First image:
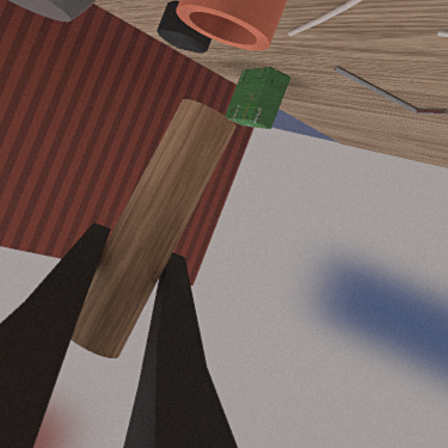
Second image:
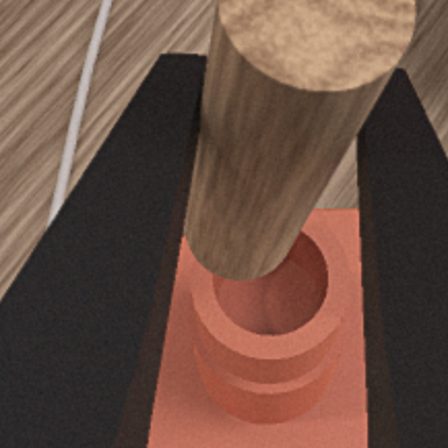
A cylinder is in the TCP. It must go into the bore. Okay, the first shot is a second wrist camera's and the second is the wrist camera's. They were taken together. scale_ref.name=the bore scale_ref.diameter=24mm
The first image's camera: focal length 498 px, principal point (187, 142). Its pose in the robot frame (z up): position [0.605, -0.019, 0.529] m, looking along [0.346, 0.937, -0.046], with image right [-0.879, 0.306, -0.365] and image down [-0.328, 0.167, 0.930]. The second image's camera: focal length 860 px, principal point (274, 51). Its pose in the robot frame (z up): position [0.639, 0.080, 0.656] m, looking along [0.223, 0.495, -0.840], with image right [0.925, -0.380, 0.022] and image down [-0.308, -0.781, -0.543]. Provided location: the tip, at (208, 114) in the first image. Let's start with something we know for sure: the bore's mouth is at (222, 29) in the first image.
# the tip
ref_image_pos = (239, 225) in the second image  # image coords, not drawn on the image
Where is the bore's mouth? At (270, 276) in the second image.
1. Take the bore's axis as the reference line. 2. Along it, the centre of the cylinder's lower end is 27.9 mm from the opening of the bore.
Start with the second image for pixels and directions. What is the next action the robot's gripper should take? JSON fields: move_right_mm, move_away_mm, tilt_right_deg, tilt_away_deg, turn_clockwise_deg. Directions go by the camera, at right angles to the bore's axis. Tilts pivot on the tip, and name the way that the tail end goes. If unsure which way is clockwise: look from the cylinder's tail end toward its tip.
{"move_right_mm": 6.0, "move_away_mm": -0.2, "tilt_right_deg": -6, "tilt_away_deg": 6, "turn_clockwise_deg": 0}
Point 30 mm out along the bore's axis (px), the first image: (189, 113)
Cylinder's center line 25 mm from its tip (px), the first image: (173, 182)
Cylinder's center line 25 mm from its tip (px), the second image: (255, 180)
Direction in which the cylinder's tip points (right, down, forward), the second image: [-0.13, 0.46, 0.88]
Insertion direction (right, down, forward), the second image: [-0.02, 0.54, 0.84]
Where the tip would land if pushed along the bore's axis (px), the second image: (241, 275)
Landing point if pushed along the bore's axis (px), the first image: (239, 36)
